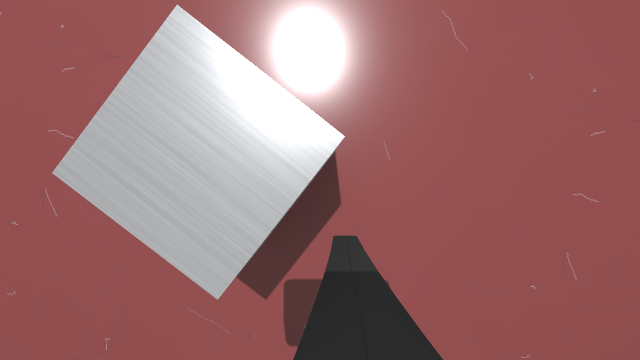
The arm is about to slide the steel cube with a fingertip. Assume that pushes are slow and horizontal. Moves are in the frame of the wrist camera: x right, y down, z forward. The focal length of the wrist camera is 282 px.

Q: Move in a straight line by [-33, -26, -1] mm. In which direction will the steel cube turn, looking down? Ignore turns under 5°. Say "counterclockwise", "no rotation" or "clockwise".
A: no rotation

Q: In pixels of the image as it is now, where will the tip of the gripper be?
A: [280, 188]

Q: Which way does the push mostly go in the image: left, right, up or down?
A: left
